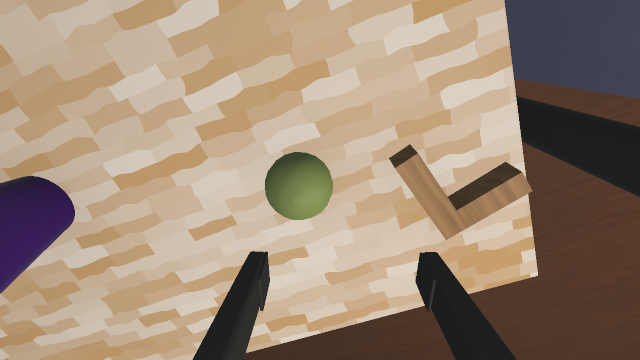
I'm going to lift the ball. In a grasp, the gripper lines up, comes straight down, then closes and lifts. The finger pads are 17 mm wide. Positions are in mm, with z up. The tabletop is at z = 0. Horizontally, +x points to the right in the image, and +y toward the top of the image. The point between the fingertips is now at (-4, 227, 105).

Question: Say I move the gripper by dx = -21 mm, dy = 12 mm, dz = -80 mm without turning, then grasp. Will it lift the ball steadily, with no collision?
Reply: Yes
